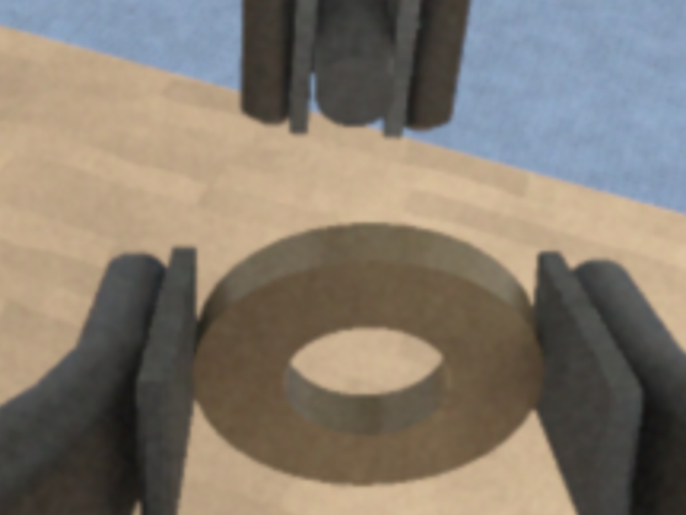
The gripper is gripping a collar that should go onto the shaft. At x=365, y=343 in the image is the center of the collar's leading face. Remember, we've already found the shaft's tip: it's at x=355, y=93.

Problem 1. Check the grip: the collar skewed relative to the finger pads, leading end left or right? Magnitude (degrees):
Right, 1°

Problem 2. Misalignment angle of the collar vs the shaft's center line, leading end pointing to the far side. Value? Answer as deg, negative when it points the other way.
-6

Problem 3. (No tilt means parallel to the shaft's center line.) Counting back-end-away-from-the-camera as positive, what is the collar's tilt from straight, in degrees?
6 degrees

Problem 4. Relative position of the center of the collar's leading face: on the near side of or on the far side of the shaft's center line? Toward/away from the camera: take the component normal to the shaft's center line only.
Far side

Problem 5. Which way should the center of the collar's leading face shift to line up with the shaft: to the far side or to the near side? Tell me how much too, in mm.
Near side, 3.4 mm
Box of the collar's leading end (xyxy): [196, 220, 537, 445]
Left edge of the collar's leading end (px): x=197, y=350
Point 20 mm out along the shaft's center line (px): x=362, y=227
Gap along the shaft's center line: 30.1 mm
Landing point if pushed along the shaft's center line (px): x=353, y=124
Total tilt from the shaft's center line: 6°
